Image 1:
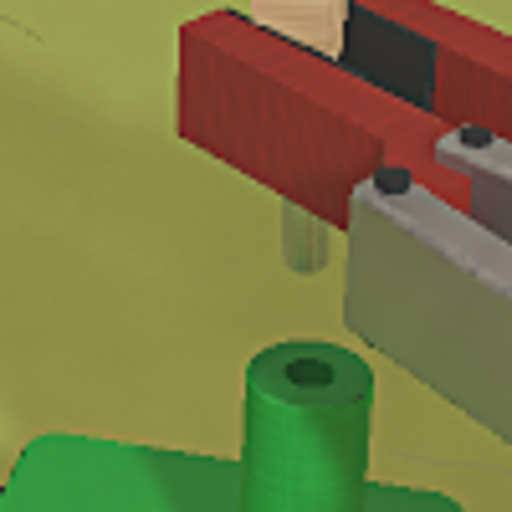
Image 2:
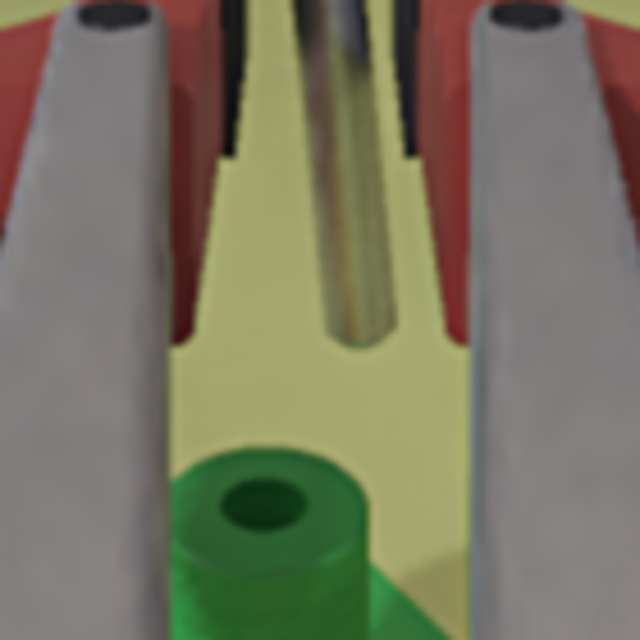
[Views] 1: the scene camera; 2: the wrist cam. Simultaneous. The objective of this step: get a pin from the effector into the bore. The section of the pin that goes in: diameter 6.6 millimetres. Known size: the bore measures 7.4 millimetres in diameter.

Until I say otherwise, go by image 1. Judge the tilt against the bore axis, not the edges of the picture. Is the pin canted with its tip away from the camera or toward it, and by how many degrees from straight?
Tip away from the camera, 3°
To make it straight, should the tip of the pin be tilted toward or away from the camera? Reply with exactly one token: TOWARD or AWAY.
TOWARD
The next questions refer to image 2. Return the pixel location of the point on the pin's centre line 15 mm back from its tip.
(346, 173)
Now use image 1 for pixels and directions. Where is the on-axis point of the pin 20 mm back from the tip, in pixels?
(303, 143)
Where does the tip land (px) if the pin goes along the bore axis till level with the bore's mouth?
(302, 324)
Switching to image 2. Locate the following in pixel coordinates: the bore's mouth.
(263, 504)
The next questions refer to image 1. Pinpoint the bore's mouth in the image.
(310, 372)
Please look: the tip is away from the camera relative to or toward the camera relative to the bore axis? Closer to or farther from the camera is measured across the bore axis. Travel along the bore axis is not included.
away
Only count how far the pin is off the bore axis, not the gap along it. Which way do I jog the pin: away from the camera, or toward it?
toward
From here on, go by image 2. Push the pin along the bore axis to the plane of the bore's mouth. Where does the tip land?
(361, 438)
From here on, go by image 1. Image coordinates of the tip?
(306, 265)
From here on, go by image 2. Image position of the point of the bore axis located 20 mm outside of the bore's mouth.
(262, 278)
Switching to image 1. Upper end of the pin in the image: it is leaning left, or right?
left
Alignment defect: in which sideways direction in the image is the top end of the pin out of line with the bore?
Left
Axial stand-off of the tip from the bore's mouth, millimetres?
9.7 mm
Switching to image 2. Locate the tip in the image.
(362, 335)
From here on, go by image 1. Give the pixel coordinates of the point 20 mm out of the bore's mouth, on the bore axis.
(318, 248)
